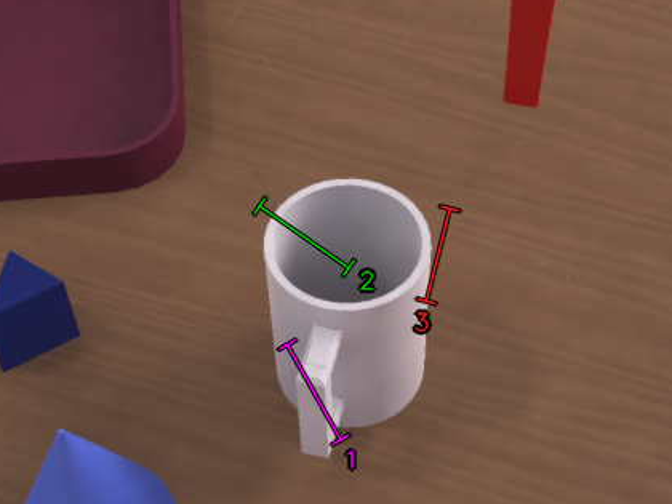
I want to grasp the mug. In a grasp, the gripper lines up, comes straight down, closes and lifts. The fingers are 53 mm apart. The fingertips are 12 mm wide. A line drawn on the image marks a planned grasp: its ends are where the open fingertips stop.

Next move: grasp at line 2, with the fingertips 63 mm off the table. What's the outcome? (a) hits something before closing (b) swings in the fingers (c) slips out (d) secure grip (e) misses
d
